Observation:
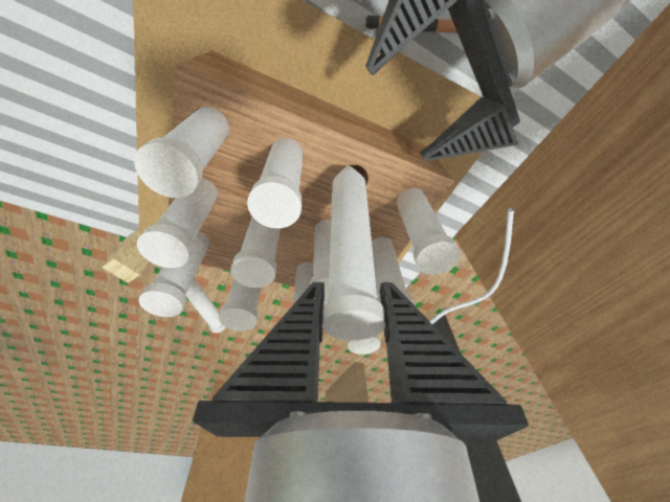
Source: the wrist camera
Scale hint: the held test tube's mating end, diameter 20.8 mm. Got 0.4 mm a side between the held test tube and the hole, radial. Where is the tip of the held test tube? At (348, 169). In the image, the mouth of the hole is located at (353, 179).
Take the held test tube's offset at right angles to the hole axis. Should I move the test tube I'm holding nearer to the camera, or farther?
I should move it farther.
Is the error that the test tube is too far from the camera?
No
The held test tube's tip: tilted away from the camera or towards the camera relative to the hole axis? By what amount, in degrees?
7° towards
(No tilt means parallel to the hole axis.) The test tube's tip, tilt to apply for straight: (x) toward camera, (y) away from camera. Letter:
y
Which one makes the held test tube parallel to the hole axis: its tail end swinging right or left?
Right
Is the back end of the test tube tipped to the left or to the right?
left
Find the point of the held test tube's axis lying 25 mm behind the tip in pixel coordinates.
(349, 191)
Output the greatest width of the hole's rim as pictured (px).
31
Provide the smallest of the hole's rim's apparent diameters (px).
28
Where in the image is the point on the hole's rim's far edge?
(355, 192)
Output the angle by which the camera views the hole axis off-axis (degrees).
27
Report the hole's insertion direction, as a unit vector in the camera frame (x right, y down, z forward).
[-0.04, -0.65, 0.76]
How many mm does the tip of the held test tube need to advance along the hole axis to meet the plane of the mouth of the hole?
0.5 mm
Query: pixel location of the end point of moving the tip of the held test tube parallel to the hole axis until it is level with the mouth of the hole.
(348, 168)
